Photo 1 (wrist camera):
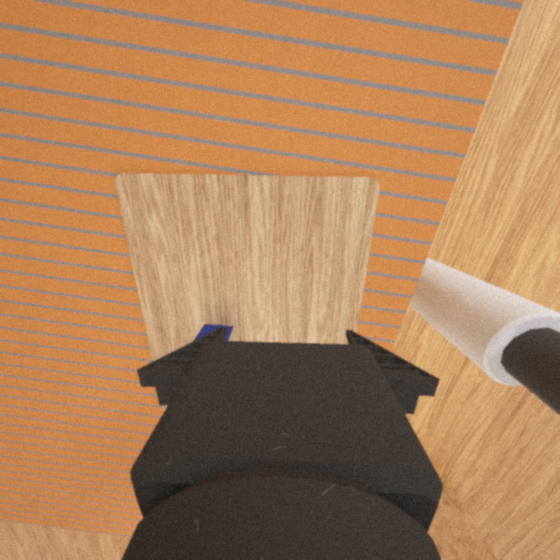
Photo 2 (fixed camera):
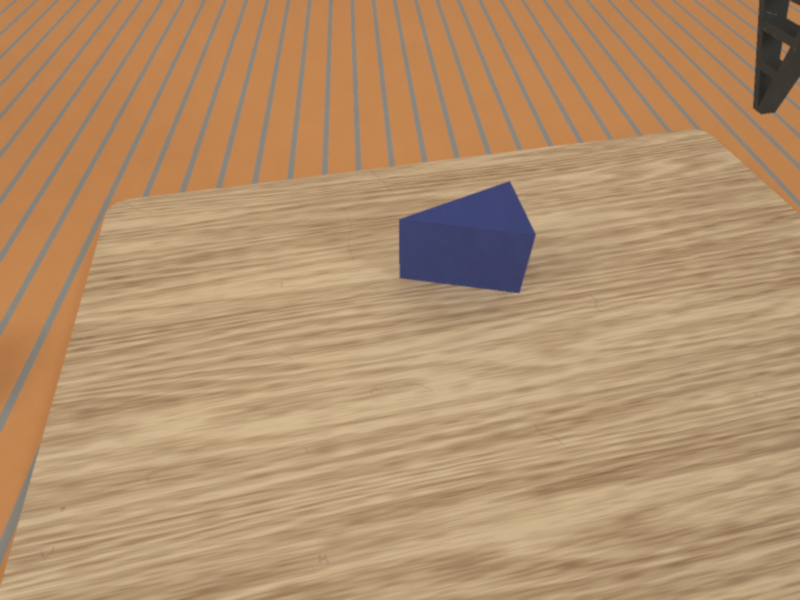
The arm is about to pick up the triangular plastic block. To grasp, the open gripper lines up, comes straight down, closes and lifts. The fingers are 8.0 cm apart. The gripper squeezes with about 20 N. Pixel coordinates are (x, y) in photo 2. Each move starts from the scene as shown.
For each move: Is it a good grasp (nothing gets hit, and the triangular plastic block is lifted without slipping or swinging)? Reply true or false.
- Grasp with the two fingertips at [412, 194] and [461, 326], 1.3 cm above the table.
true
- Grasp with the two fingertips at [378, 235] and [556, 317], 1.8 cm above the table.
true
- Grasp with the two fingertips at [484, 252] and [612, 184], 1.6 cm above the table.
false
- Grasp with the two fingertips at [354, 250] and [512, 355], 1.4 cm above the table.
false
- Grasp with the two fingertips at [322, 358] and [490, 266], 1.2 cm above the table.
false
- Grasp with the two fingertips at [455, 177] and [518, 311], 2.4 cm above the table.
true
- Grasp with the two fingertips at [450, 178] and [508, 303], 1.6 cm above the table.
true
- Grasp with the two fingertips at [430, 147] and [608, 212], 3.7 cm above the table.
false
